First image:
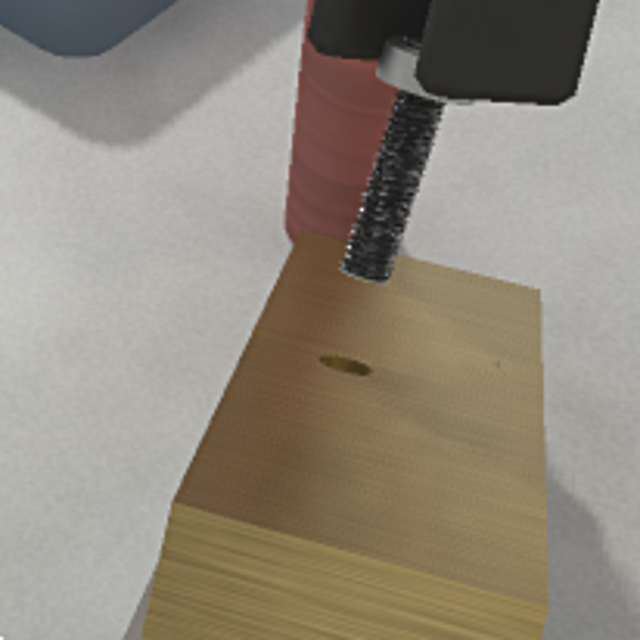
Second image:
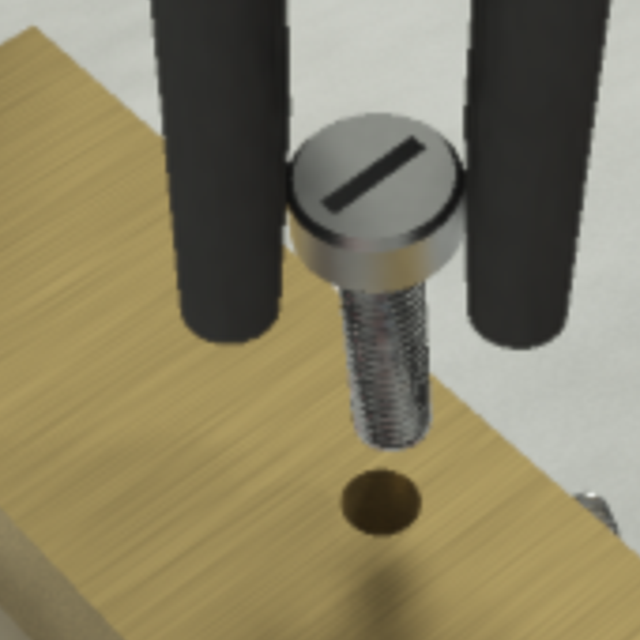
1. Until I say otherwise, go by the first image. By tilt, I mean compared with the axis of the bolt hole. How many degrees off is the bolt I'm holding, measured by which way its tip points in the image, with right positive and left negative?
-4°
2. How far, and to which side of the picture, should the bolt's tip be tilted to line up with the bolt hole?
4° to the right
